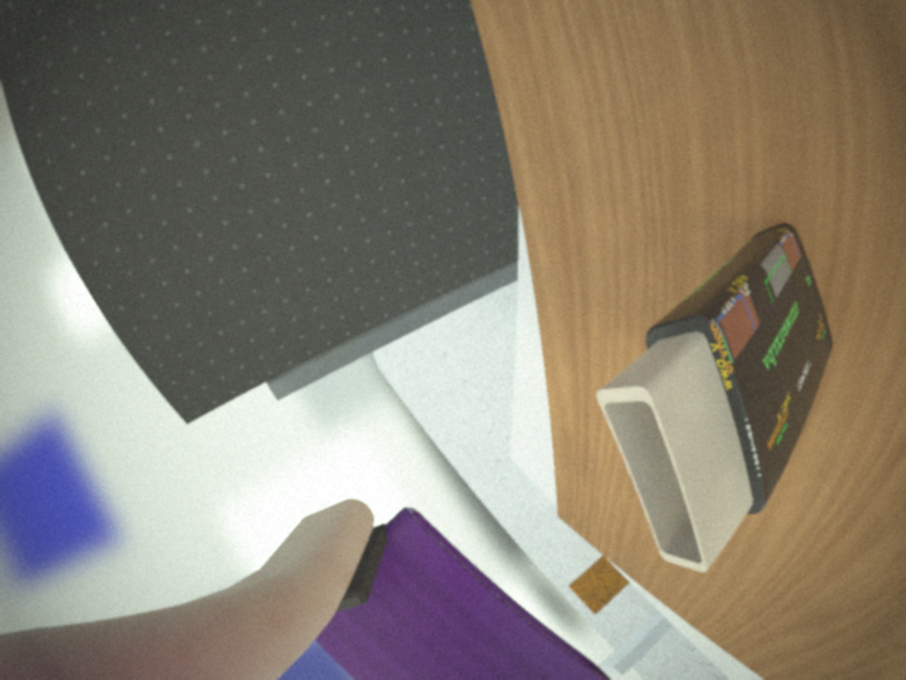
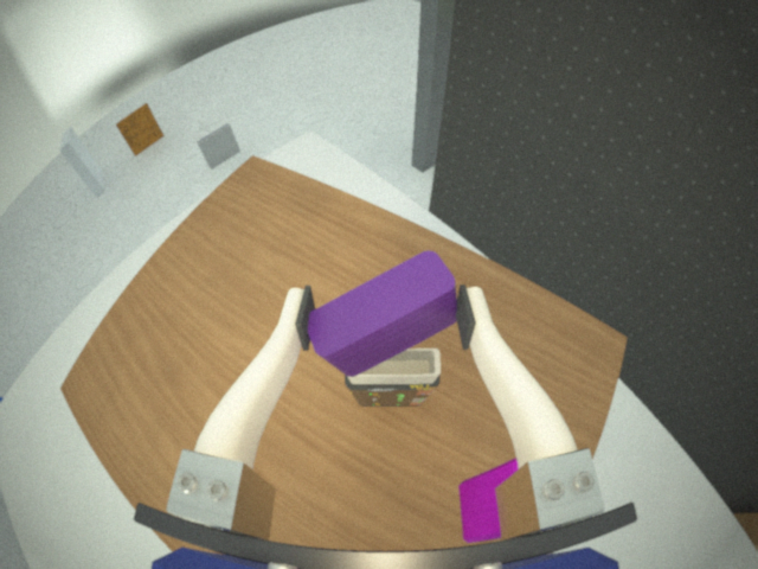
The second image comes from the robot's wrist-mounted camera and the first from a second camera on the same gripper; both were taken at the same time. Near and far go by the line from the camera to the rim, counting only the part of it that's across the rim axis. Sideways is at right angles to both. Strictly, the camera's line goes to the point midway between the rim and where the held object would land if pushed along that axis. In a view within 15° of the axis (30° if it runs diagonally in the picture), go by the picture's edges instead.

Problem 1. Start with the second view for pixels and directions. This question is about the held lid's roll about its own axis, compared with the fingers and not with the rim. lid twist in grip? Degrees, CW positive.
-24°
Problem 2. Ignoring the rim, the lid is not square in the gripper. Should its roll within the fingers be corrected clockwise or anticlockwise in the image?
Clockwise
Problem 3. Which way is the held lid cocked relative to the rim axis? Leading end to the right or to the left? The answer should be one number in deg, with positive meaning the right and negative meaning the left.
14
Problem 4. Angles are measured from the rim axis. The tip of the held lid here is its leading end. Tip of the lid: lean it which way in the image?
Left
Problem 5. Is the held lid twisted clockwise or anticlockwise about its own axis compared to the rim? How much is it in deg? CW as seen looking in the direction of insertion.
25 degrees anticlockwise
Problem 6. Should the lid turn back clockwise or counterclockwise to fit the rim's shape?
clockwise
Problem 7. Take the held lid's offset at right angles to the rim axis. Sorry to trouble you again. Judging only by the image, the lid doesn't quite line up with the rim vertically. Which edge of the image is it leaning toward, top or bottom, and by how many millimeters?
Top, 4 mm
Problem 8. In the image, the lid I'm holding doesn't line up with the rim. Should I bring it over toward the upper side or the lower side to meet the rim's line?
lower
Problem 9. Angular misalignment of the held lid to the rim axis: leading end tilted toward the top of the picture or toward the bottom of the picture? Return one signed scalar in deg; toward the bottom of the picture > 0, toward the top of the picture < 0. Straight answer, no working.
3
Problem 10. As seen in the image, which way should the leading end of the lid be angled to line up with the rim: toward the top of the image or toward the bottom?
top
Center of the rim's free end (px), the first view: (658,490)
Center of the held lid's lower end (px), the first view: (513,603)
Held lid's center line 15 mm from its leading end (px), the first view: (452,657)
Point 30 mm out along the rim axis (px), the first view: (548,593)
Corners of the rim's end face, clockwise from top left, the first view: (593,390), (646,385), (708,574), (661,559)
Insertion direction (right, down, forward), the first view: [0.83, -0.44, 0.36]
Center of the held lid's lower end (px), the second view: (395,332)
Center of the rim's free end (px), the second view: (393,362)
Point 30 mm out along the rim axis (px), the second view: (394,345)
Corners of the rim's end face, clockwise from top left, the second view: (346,349), (439,348), (441,375), (345,376)
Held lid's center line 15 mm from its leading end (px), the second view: (386,317)
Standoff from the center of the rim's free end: 35 mm
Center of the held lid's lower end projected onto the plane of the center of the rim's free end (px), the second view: (393,355)
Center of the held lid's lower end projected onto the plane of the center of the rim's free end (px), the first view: (645,487)
